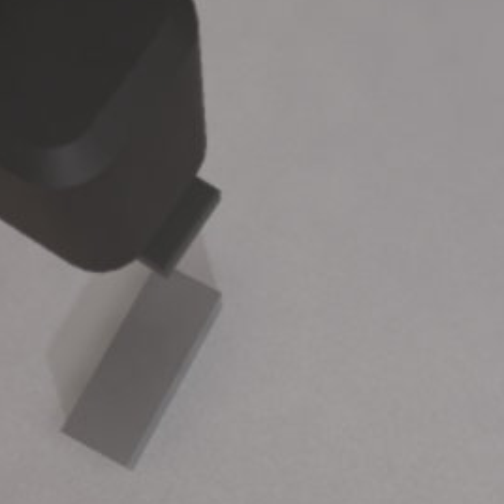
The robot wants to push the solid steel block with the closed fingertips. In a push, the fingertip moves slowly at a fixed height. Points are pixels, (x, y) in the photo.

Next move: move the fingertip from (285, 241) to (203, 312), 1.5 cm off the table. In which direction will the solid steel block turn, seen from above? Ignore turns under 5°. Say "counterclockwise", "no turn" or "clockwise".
no turn
